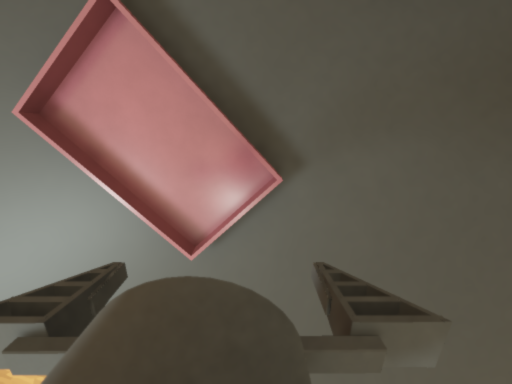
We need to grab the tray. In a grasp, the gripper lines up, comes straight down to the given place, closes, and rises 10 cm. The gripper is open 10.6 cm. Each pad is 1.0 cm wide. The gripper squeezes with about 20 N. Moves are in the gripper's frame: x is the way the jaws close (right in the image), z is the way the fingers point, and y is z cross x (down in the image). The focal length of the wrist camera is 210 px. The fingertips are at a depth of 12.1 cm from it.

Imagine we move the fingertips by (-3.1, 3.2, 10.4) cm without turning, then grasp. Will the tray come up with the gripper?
No.

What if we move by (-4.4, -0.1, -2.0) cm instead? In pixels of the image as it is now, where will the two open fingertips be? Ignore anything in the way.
(7, 295) and (231, 295)

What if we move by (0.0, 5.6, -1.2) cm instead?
(132, 360) and (308, 359)
